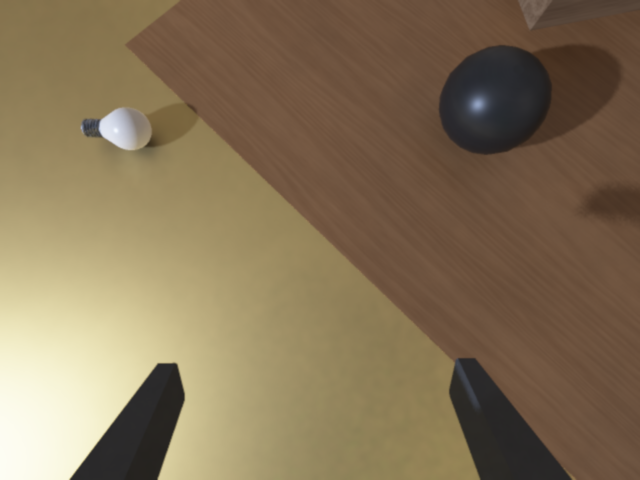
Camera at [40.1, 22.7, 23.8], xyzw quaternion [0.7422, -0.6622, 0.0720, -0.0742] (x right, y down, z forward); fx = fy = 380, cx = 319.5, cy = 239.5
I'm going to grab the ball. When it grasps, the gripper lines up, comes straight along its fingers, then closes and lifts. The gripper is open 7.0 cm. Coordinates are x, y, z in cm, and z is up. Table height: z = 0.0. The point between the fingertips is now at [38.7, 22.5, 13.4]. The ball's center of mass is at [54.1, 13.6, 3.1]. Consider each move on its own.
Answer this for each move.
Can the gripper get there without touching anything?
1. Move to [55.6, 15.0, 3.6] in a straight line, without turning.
No.
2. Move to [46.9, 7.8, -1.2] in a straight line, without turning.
No.
